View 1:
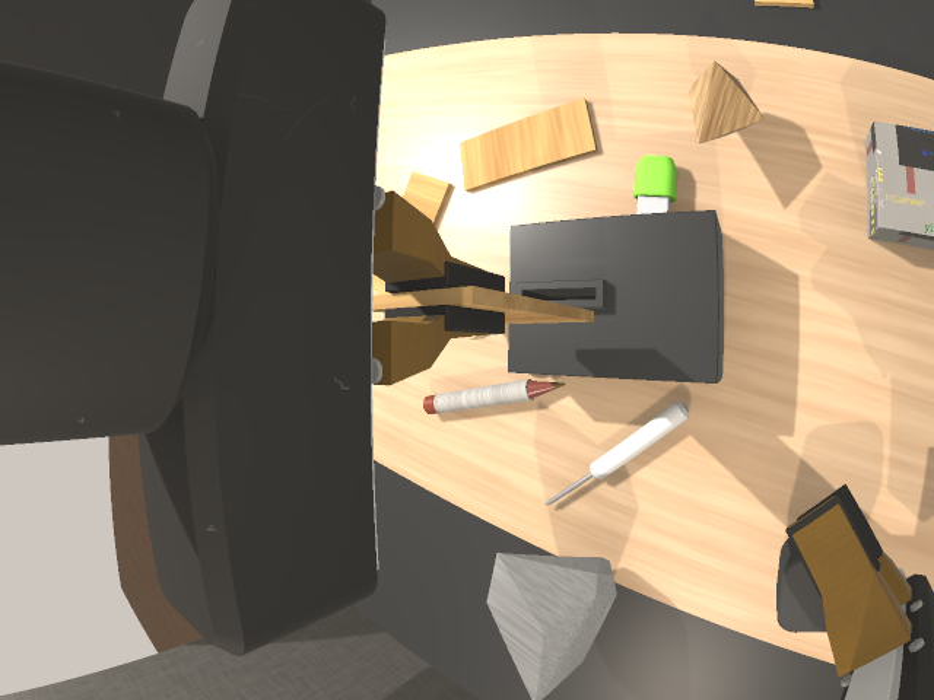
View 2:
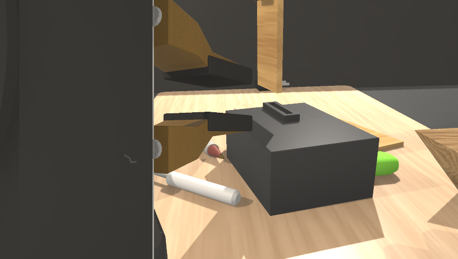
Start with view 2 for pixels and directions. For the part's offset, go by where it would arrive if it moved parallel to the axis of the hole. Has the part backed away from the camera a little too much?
No

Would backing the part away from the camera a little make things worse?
No

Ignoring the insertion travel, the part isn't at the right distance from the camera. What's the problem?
It's too close to the camera.

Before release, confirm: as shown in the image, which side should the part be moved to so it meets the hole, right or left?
Right
